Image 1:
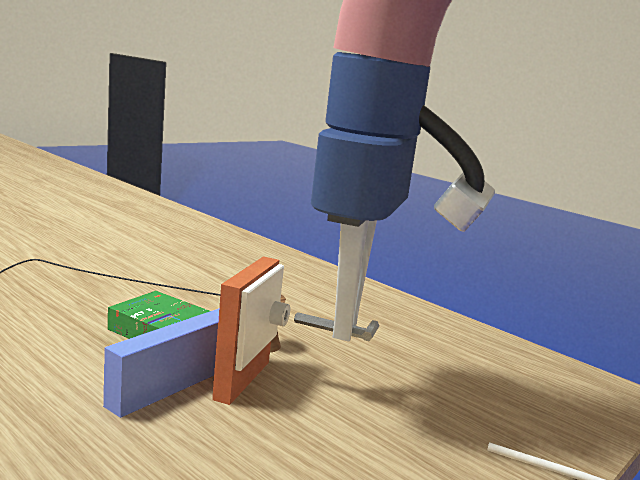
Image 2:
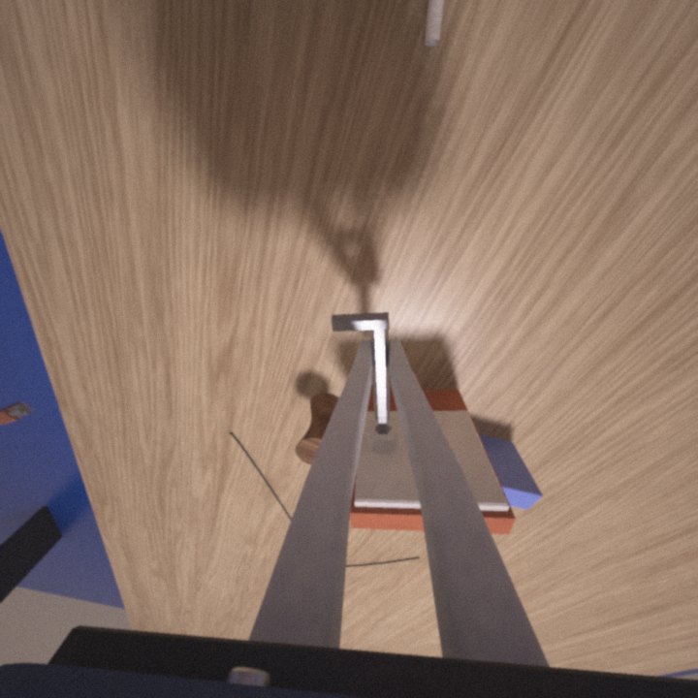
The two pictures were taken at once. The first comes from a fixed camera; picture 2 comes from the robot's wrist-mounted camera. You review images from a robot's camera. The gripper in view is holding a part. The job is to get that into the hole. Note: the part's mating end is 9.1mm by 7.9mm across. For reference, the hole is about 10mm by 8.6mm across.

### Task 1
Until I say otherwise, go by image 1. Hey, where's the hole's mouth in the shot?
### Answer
[286, 315]

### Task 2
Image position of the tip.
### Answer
[295, 317]

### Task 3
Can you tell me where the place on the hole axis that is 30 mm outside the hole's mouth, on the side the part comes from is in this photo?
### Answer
[319, 323]

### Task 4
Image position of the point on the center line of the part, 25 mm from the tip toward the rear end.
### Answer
[323, 323]

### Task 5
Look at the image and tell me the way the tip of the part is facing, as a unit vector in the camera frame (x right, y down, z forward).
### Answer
[-0.95, -0.19, 0.26]

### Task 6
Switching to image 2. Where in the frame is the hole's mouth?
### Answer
[382, 428]

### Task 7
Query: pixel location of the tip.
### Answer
[382, 418]

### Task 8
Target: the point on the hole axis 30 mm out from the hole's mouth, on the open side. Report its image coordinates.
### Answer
[381, 390]

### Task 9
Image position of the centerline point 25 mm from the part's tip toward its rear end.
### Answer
[381, 386]

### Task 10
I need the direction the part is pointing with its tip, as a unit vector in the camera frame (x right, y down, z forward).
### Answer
[0.08, 0.87, 0.50]

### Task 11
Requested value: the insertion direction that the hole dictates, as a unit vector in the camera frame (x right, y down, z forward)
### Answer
[0.08, 0.87, 0.49]

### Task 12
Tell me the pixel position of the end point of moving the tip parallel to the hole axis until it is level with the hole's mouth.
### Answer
[382, 428]

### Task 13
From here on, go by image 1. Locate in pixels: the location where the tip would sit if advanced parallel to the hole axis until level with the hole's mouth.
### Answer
[286, 315]
